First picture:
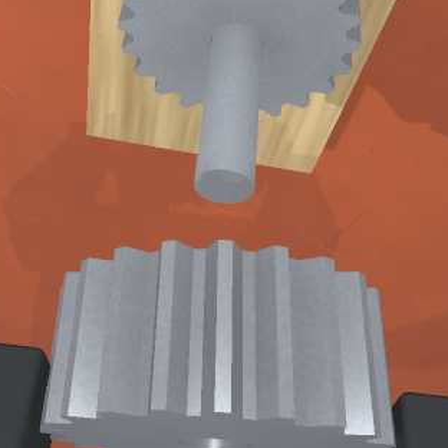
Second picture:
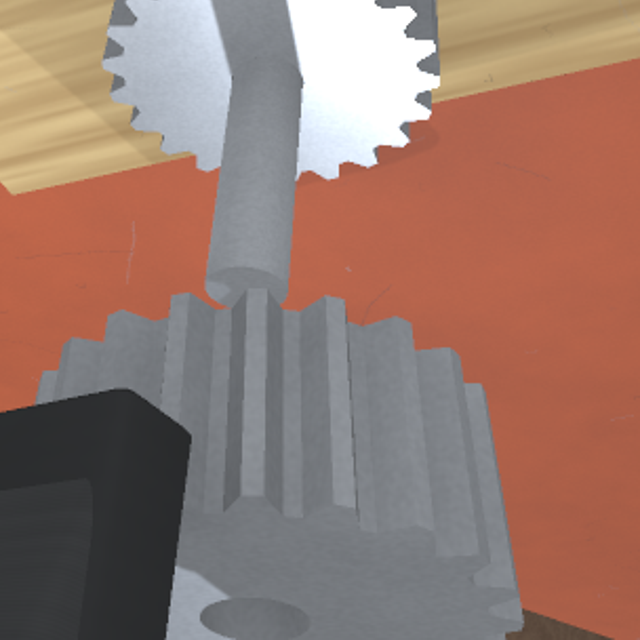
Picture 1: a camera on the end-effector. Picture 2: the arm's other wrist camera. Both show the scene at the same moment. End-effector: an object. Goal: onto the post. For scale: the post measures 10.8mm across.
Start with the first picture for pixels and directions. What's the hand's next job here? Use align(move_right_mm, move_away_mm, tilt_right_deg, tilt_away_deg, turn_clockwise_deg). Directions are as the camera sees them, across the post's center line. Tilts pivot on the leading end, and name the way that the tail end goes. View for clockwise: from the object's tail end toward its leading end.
align(-0.6, -4.2, -4, -6, 0)
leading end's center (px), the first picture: (217, 301)
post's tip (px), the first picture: (223, 187)
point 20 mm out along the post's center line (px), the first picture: (214, 291)
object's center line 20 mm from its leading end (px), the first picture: (214, 435)
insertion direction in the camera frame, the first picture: [0.13, -0.76, 0.64]
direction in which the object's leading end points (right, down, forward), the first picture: [0.06, -0.83, 0.56]
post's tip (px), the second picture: (246, 289)
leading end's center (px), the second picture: (258, 427)
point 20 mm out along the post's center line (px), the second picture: (230, 436)
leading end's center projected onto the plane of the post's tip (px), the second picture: (271, 280)
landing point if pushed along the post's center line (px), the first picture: (226, 200)
